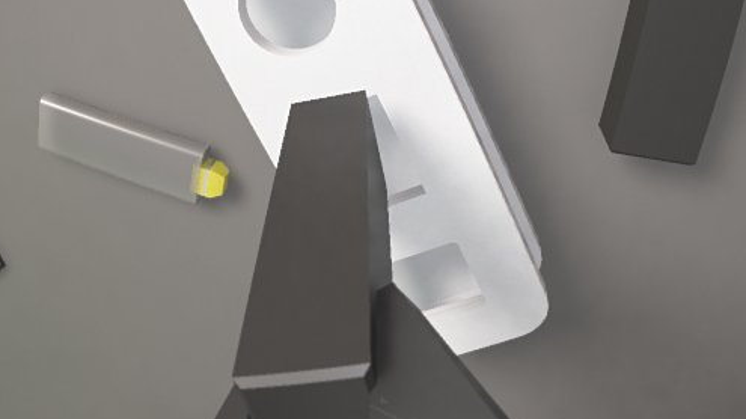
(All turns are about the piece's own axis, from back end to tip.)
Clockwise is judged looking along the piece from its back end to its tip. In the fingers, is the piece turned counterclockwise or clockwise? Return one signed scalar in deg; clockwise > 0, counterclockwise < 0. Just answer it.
25.7
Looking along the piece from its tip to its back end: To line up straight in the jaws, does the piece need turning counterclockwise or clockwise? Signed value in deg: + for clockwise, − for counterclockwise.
25.7
